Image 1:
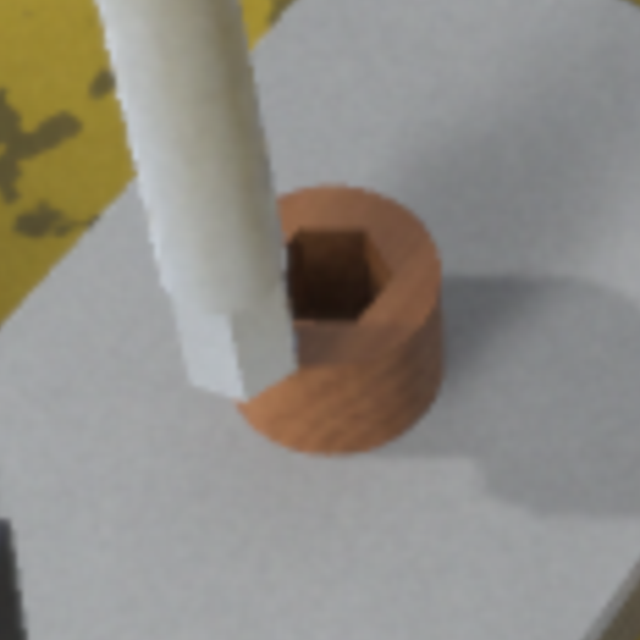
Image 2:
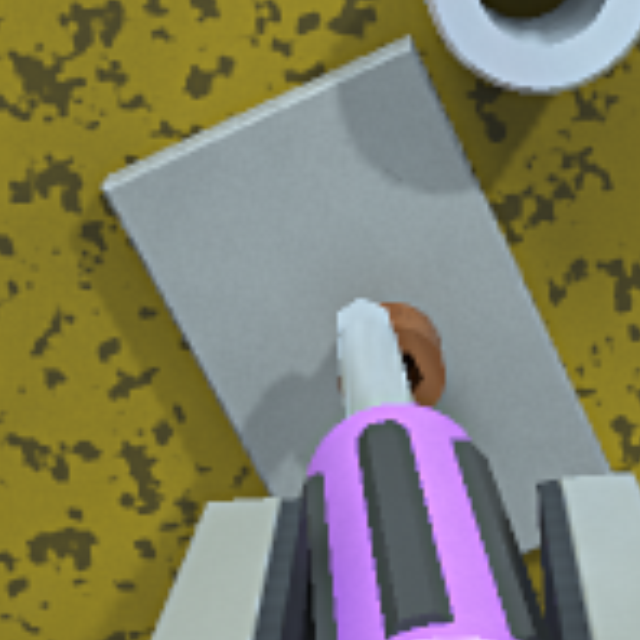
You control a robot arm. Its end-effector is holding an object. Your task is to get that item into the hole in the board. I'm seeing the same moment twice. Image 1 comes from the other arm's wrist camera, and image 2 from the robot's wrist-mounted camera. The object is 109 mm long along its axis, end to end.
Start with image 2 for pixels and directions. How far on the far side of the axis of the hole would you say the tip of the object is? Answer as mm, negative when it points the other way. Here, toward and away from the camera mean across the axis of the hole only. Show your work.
Image 2: tip at [362, 323], hole at [392, 376]
Image 1: tip at [242, 356], hole at [328, 274]
Let g be the gap along the axis, d the offset away from image 2's camera, and s the offset to the right in image 2
s ≈ -3.9 mm
In image 2 it looks -7.7 mm out along the axis: 0.36 g + 0.93 d + 0.02 s = -7.7
In image 1 it looks -4.9 mm out along the axis: 0.59 g + 0.37 d + 0.71 s = -4.9
Solving: g = 2.0 mm, d = -9.0 mm
Answer: -9.0

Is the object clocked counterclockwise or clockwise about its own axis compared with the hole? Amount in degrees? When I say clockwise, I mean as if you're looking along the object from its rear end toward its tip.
20° clockwise

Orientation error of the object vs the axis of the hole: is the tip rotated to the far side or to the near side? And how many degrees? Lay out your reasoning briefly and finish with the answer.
If it were straight, the object would be seen about 19° from end-on
It's seen about 18° from end-on
Its rear end leans 19 - 18 = 1° to the near side, so its tip points to the far side
Answer: 1° to the far side

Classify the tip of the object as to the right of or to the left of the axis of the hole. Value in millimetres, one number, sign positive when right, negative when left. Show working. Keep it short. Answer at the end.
Tip at [362, 323], hole at [392, 376]
Gap along the axis ≈ 2.2 mm
Pushed straight in, it lands at [362, 318]
Its miss has a component of 27.4 px left
Scale that way ≈ 6.95 px/mm
Offset = 27.4 / 6.95 = 3.9 mm
Answer: -3.9

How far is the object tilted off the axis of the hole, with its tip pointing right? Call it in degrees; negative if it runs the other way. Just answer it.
-3

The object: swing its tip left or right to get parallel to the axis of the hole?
Right
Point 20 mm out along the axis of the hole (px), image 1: [311, 91]
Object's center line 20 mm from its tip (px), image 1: [203, 165]
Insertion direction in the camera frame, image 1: [-0.01, 0.65, 0.76]
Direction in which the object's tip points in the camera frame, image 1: [0.05, 0.67, 0.74]
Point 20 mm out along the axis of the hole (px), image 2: [395, 431]
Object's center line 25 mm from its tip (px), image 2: [374, 383]
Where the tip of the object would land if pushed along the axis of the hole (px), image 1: [244, 375]

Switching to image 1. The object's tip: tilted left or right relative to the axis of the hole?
Right

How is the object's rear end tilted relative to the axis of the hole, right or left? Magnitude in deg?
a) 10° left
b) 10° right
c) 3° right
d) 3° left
d
